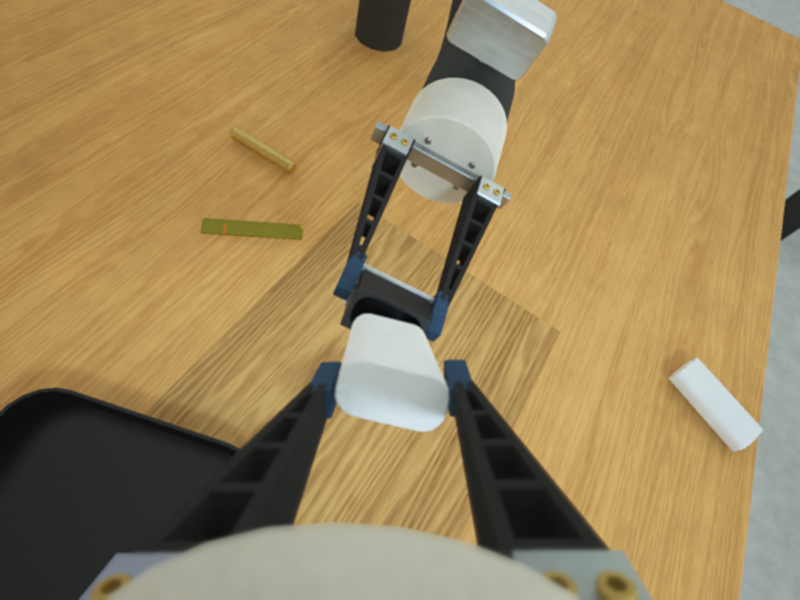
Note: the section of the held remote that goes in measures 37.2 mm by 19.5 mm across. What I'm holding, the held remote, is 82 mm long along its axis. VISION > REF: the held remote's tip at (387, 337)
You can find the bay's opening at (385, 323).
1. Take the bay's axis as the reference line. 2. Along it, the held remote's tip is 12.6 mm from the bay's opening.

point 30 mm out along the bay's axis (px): (382, 351)
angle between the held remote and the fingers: 6 degrees
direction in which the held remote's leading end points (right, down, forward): [-0.05, -0.15, 0.99]
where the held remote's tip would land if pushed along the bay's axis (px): (388, 326)
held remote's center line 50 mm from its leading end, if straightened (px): (381, 396)

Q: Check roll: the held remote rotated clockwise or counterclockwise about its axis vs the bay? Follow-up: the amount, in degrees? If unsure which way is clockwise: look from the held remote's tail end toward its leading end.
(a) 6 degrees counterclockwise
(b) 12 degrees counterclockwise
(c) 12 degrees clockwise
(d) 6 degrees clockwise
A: b

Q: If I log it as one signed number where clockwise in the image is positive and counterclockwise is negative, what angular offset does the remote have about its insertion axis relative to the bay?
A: -12°

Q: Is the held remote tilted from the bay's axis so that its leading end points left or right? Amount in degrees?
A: left, 2 degrees

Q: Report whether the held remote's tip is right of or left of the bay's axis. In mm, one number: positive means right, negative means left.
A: 1.7

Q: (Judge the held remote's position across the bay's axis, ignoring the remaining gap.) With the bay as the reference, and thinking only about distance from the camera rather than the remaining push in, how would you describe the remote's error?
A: Further from the camera than the target

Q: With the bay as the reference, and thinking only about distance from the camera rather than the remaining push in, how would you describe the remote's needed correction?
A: Closer to the camera

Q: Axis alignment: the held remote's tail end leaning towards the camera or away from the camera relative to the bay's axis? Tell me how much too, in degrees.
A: towards, 15 degrees

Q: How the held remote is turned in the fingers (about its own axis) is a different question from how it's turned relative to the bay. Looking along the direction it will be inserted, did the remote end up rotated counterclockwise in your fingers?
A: No

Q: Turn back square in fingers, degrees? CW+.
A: -16°
